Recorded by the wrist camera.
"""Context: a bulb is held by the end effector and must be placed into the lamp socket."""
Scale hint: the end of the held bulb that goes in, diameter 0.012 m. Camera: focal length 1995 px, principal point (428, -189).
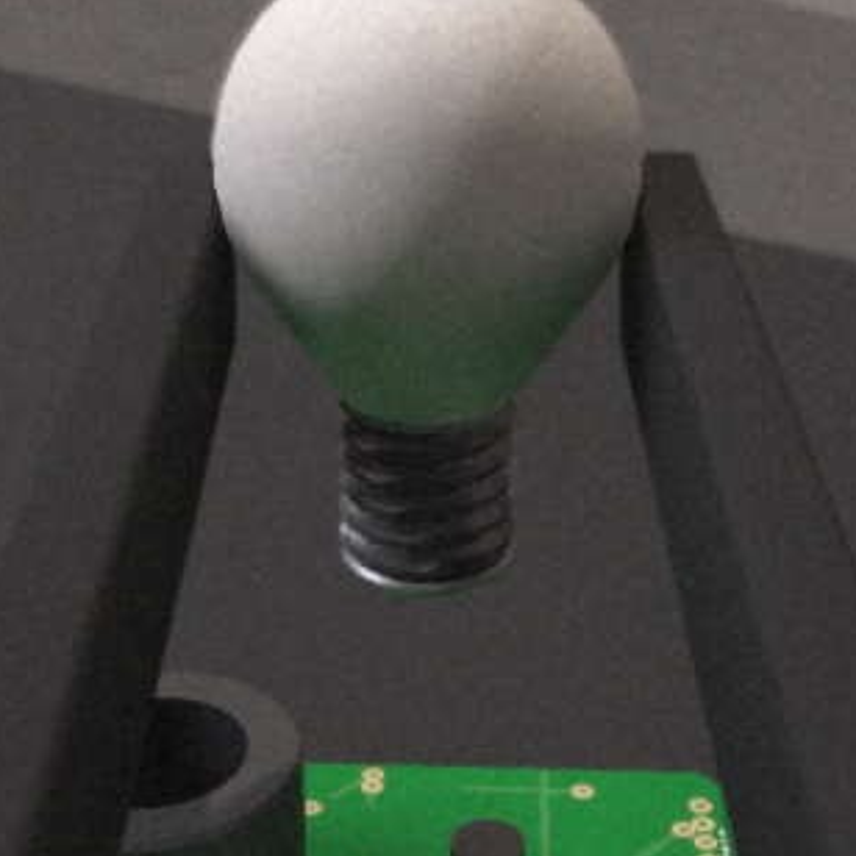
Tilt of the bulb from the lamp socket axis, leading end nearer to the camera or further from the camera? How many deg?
further, 3°
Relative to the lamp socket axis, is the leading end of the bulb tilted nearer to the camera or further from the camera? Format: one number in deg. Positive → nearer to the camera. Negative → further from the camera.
-3
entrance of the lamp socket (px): (152, 750)
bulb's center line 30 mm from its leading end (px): (428, 118)
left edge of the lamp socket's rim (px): (54, 755)
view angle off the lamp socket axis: 59°
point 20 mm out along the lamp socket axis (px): (146, 465)
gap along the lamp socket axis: 14 mm
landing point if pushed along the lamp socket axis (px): (428, 748)
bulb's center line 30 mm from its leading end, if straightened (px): (426, 112)
